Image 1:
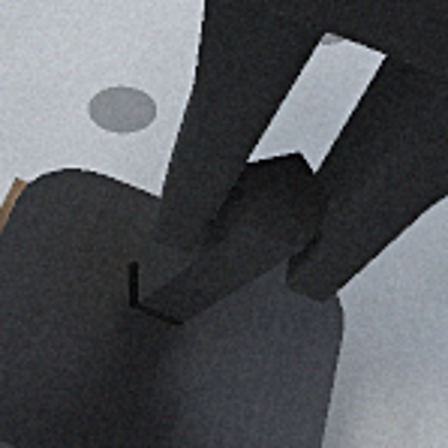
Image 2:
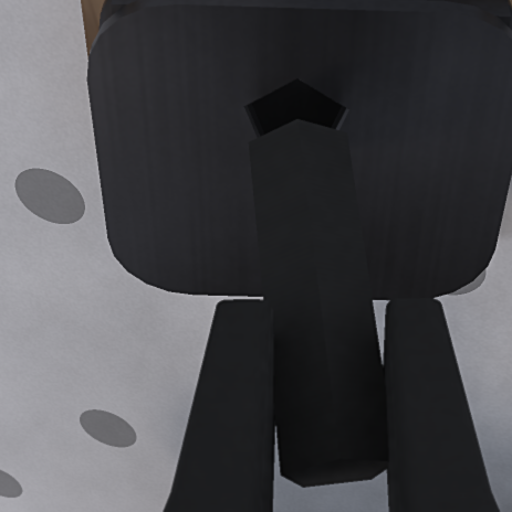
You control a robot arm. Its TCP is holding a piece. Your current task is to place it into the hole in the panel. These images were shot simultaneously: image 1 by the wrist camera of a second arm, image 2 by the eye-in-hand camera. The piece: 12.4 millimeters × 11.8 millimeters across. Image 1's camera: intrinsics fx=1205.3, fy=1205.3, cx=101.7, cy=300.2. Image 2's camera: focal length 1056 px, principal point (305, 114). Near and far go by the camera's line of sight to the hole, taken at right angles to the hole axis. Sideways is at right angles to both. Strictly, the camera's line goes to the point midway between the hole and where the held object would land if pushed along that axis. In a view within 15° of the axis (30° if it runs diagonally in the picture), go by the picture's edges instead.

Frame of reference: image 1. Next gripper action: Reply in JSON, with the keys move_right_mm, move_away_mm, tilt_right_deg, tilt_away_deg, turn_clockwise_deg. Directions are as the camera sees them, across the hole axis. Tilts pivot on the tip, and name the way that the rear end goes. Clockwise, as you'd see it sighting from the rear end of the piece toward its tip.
{"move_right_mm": -0.4, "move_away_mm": 0.9, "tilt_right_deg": -10, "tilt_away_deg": 17, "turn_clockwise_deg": 3}

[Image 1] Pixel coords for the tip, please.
(171, 281)

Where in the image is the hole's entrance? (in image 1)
(164, 289)

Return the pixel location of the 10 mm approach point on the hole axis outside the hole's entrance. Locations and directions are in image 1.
(184, 251)

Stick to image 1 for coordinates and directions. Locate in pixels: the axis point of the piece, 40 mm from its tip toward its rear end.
(283, 199)

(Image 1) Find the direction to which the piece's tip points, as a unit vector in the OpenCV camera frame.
[-0.28, 0.23, 0.93]

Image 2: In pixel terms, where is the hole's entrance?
(296, 120)

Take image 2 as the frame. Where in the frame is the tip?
(297, 145)

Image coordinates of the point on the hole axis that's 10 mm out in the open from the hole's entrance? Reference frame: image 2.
(295, 174)

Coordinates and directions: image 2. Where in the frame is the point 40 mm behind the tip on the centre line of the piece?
(337, 466)

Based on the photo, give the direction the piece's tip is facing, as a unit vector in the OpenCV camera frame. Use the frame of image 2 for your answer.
[-0.11, -0.85, 0.51]

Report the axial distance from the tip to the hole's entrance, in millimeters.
3.7 mm

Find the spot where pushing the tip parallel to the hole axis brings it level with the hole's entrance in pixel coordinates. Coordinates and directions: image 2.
(298, 126)

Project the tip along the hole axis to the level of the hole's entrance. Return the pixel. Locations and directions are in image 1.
(164, 294)

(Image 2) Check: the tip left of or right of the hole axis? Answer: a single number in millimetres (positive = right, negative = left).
+0.3
